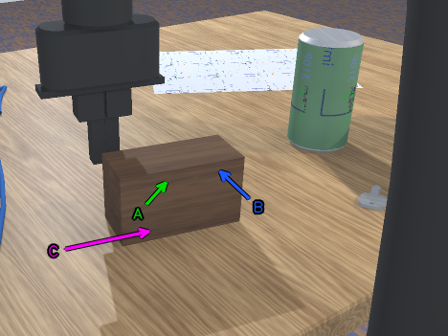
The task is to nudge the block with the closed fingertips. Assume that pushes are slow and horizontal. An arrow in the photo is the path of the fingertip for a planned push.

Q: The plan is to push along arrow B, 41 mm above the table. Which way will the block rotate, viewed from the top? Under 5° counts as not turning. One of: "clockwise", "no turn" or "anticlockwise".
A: anticlockwise
